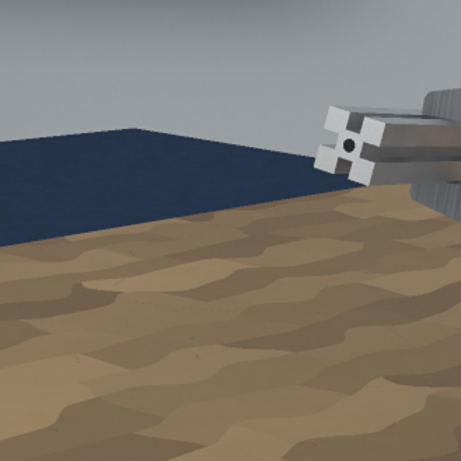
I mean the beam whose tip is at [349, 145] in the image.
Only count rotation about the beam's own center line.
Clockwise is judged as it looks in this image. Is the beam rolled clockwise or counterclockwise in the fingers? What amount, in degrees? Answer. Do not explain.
clockwise, 6.3°
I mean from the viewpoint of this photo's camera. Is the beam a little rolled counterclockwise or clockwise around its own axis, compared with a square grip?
clockwise
